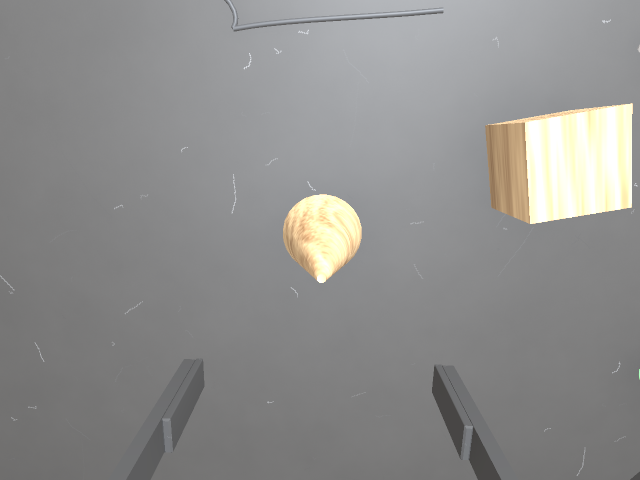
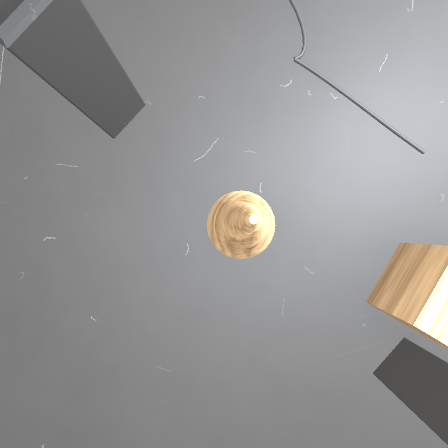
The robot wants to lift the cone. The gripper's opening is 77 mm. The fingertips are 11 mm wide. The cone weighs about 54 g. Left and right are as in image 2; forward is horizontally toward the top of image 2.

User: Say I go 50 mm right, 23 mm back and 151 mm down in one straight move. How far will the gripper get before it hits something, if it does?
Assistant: About 97 mm
